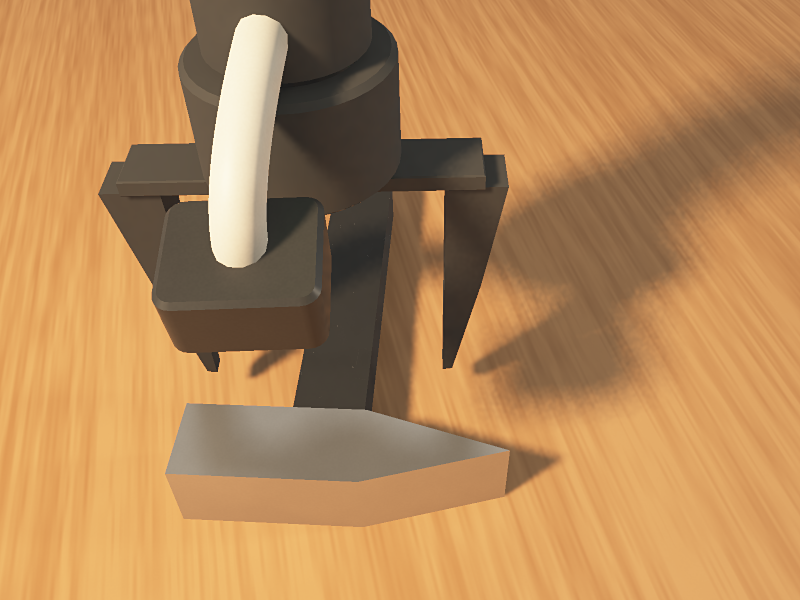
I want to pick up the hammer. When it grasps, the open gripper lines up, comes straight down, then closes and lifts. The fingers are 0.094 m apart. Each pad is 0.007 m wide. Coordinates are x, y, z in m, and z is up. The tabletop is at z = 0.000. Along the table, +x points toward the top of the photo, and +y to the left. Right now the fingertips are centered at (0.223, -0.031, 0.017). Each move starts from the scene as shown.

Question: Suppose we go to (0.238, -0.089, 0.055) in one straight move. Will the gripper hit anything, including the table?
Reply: No

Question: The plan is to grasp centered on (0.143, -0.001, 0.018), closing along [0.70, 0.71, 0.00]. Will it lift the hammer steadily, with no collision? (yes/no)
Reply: no
